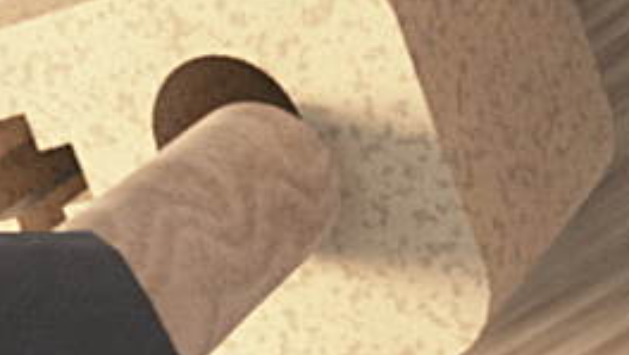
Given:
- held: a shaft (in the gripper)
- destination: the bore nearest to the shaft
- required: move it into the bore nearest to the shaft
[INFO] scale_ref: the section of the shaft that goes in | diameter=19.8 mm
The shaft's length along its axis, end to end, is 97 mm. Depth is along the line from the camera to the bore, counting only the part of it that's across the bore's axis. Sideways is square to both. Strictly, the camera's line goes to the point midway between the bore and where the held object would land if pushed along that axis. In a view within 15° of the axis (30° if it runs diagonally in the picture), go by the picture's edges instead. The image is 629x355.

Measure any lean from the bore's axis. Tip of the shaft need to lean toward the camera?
Yes

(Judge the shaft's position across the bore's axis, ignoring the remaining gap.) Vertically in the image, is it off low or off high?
Low

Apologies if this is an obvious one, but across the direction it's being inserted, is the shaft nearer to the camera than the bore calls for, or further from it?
nearer
